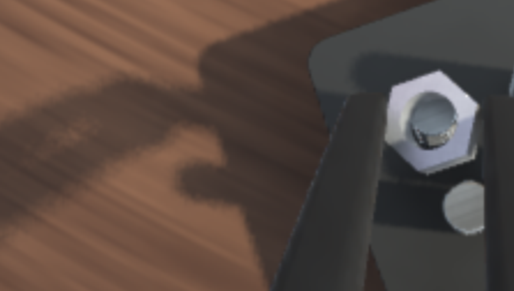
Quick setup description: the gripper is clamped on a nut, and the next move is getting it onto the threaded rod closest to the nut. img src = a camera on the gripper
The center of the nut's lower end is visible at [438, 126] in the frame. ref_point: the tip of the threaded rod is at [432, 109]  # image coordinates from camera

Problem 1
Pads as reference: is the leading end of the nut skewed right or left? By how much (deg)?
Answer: right, 11 degrees
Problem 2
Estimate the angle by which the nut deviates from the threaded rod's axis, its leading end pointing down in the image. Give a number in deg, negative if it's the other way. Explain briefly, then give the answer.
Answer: Leading end at [438, 126]
10 mm back along its center line: [423, 117]
If it were straight, that would be at [436, 117]
The difference has a component of 0.8 px down in the image
At about 7.07 px/mm, that's 0.8 / 7.07 = 0.1 mm
Its top leans asin(0.1 / 10) = 1° that way, so its leading end points up in the image
Final answer: -1
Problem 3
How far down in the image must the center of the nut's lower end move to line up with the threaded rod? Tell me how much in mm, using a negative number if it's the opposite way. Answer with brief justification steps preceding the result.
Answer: Leading end at [438, 126], threaded rod at [432, 109]
Gap along the axis ≈ 2.7 mm
Pushed straight on, it lands at [439, 128]
Its miss has a component of 19.3 px down in the image
Scale that way ≈ 6.45 px/mm
Offset = 19.3 / 6.45 = 3.0 mm
Final answer: -3.0
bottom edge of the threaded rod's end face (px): [431, 133]
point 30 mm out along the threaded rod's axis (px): [424, 73]
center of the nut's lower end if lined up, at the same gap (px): [431, 106]
